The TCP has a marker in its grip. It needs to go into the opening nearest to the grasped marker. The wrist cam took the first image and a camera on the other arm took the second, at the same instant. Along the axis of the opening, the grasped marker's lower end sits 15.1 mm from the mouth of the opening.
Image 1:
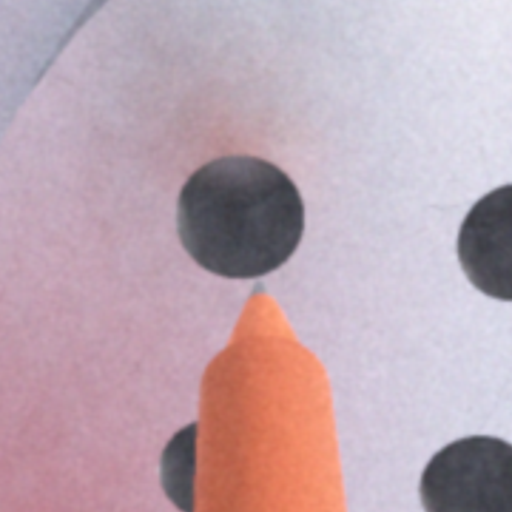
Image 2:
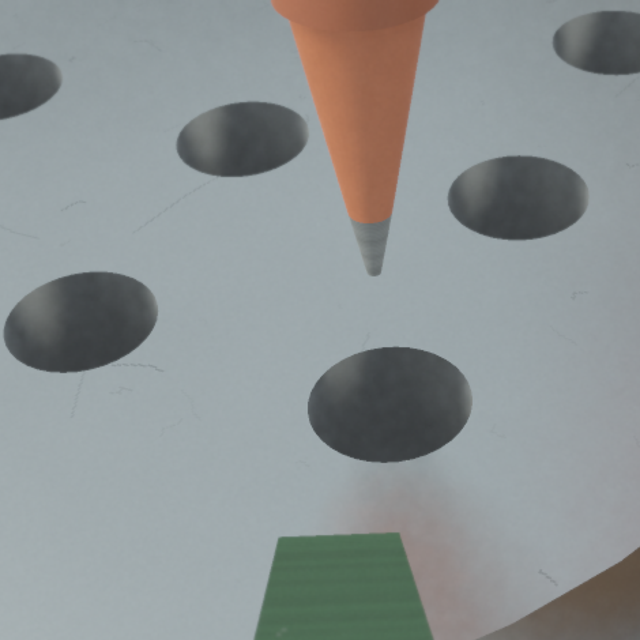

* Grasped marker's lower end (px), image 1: (260, 286)
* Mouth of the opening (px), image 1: (240, 218)
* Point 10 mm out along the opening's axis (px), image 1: (240, 238)
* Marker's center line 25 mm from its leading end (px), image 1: (263, 365)
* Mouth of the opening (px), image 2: (390, 402)
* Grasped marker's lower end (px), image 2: (374, 272)
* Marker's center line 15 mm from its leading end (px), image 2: (366, 155)
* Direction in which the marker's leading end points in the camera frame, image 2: [0.01, 0.70, 0.71]
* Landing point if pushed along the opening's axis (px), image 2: (384, 368)
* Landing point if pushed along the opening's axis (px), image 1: (257, 252)
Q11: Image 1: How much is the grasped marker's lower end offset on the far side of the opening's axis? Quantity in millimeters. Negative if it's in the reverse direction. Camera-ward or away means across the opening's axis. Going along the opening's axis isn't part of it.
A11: 6
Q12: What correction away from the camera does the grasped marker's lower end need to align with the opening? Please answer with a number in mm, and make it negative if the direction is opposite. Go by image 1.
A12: -6
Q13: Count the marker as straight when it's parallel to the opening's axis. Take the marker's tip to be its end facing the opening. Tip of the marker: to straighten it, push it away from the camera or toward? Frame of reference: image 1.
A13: Away
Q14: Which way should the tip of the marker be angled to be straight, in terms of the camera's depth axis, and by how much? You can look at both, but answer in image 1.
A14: Away from the camera, 4°
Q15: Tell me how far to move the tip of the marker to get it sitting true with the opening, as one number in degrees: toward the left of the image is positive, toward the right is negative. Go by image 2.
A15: -2°
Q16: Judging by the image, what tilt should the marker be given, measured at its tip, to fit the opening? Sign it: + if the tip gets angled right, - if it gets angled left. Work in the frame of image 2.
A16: 2°
